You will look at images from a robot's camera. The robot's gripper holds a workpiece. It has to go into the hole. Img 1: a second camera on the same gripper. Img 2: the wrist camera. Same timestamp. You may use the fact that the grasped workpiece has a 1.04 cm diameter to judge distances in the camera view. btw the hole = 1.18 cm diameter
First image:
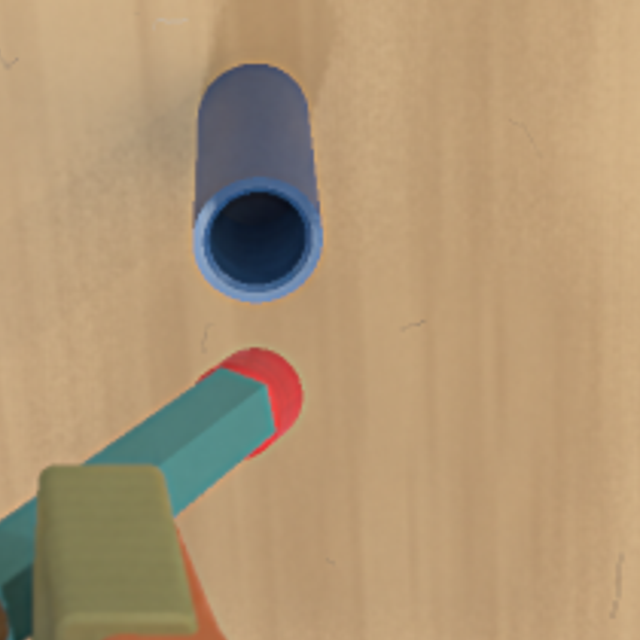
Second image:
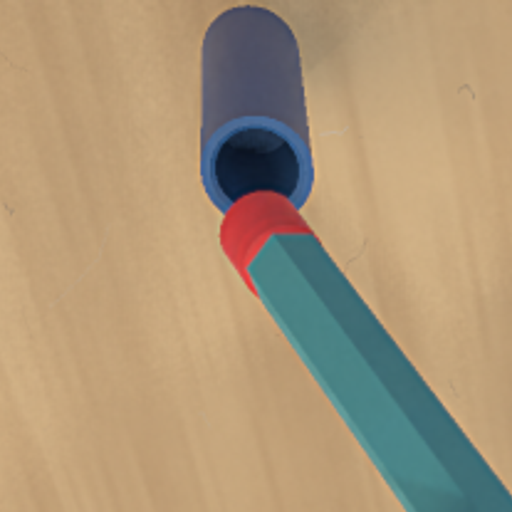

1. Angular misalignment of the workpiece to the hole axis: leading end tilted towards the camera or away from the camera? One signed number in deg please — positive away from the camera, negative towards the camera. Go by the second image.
-7.4
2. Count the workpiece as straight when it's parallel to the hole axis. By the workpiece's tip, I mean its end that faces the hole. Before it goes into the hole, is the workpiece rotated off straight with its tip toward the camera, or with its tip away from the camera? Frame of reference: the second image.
It's rotated with its tip toward the camera.
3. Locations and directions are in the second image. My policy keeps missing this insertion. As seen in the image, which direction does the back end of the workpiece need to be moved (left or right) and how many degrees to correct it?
Left, 18.4 degrees
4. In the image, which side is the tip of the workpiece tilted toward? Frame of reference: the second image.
Left
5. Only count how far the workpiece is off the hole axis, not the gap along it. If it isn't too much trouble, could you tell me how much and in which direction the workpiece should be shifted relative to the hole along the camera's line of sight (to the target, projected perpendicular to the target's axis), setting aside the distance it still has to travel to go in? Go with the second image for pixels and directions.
5.7 mm away from the camera
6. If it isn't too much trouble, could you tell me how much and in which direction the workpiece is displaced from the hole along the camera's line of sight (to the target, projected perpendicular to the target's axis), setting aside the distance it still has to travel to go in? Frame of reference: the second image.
5.7 mm toward the camera
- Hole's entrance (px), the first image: (257, 240)
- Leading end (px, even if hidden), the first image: (259, 392)
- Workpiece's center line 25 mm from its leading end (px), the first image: (188, 447)
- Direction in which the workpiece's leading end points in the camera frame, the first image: [0.40, -0.35, 0.85]
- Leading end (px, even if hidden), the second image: (257, 226)
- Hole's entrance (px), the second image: (257, 172)
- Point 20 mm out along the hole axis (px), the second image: (260, 226)
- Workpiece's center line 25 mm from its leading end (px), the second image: (331, 329)
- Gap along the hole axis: 34.6 mm
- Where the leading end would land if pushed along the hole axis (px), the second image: (252, 131)
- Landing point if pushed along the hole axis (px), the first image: (255, 285)
